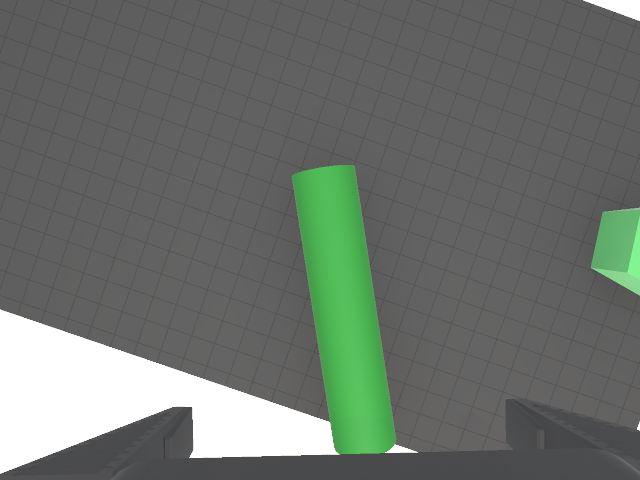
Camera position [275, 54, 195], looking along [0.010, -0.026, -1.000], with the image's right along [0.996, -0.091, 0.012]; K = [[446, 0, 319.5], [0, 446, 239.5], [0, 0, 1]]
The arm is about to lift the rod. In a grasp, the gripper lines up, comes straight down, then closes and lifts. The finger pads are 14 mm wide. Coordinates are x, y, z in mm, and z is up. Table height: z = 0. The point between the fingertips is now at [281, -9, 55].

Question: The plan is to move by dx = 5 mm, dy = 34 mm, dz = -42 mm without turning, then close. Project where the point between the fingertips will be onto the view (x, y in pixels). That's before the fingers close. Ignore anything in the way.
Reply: [347, 297]

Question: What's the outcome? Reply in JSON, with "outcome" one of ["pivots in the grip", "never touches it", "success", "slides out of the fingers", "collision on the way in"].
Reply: {"outcome": "success"}
